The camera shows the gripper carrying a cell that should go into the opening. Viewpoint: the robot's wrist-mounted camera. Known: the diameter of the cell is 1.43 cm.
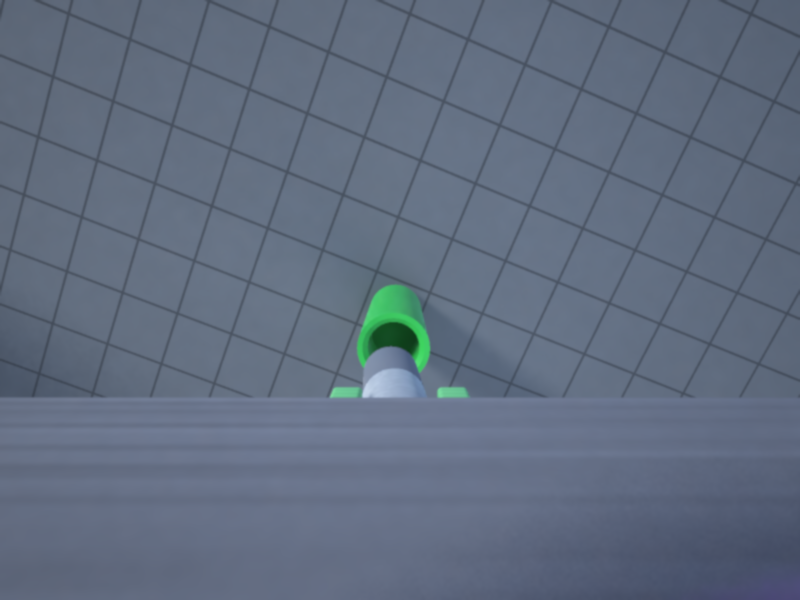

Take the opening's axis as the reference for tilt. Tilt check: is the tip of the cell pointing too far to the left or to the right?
left
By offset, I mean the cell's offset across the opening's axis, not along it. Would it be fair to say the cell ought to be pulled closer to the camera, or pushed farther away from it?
pulled
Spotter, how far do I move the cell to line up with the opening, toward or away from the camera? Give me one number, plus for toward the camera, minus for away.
+2.9 mm
